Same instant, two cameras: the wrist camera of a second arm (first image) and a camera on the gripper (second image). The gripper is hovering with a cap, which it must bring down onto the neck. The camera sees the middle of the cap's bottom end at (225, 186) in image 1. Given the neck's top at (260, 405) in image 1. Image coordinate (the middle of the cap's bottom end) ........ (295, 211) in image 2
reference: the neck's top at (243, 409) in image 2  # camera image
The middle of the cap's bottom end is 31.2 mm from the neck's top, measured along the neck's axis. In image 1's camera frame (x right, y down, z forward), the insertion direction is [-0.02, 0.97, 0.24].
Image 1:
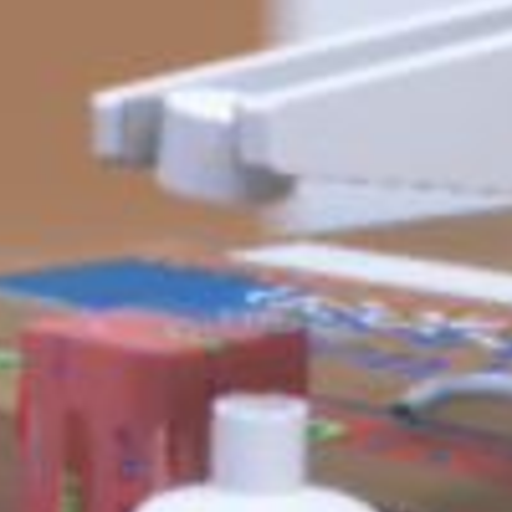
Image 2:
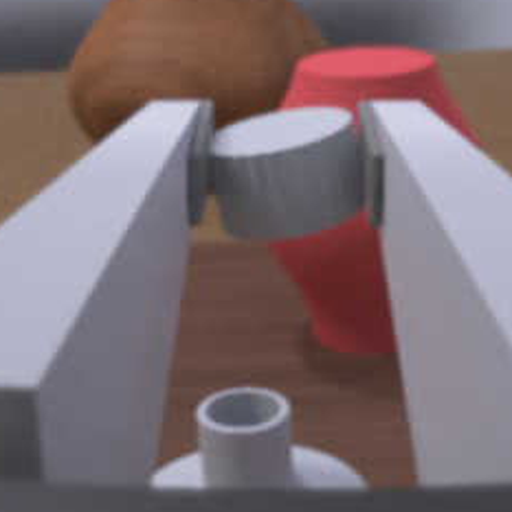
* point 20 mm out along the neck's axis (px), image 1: (263, 270)
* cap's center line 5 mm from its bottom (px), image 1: (229, 152)
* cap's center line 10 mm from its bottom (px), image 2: (280, 143)
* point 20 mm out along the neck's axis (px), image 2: (233, 286)
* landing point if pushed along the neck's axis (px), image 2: (306, 410)
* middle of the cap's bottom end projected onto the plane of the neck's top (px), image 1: (221, 394)
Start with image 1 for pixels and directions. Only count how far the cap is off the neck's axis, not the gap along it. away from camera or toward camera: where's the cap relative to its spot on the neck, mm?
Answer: away from camera, 7.2 mm
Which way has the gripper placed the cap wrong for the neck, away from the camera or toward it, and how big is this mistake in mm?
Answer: Away from the camera, 7.2 mm.
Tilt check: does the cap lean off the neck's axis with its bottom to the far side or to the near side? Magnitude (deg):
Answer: 6° to the far side
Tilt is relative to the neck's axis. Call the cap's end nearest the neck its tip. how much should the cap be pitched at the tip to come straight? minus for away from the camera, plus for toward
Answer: +6°
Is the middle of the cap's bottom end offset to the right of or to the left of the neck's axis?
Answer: left
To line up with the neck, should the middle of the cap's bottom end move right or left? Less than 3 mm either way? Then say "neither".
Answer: right
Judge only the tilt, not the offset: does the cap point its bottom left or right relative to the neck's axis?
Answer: left
